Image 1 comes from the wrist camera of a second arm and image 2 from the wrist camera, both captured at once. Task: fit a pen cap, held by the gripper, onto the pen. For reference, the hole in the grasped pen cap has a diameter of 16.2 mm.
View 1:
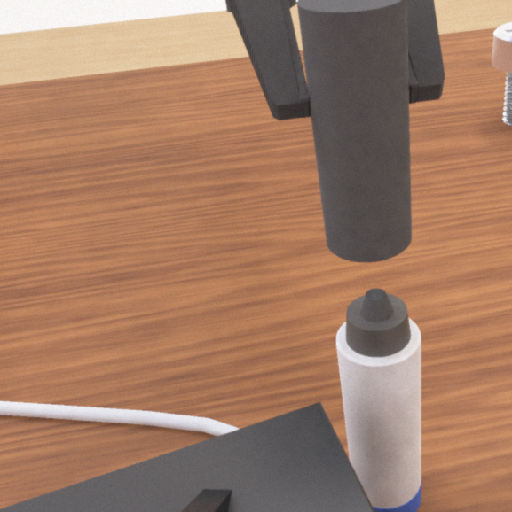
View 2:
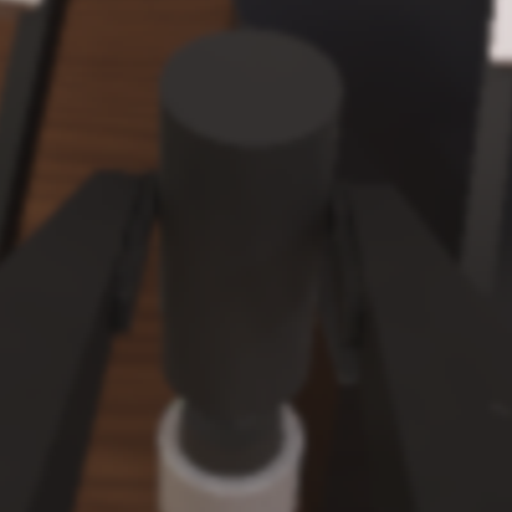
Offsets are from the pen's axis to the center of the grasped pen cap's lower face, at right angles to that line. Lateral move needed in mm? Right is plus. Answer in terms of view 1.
1 mm

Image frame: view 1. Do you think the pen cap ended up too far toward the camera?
No
